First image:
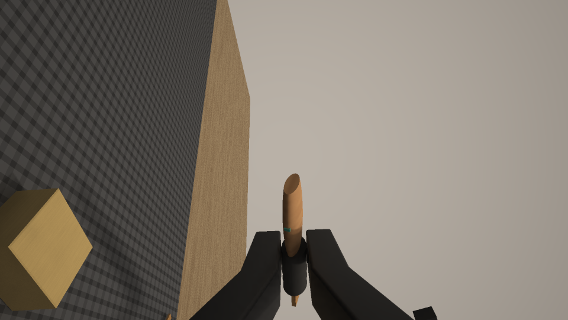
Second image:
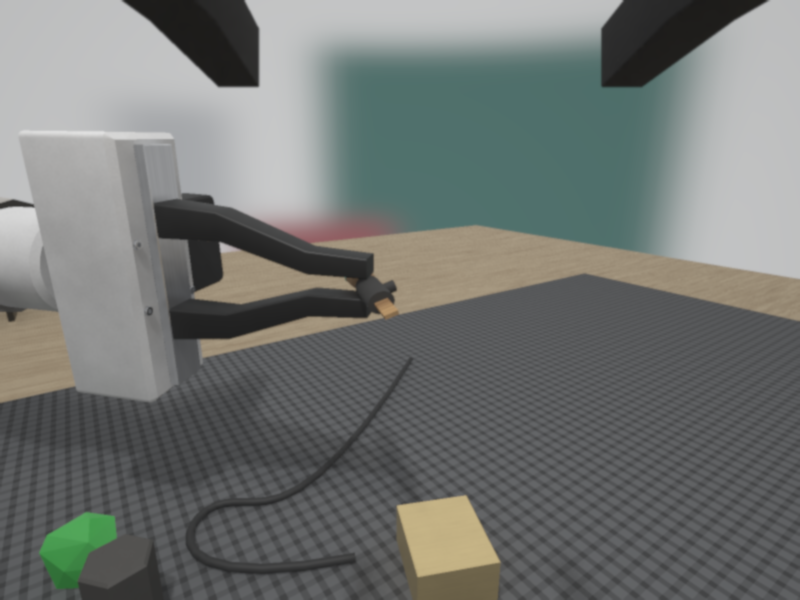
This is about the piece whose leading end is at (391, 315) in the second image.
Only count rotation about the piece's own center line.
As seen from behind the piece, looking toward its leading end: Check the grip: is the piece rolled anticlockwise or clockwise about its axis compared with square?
Clockwise
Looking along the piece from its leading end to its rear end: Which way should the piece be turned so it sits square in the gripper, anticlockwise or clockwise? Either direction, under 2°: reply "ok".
Clockwise
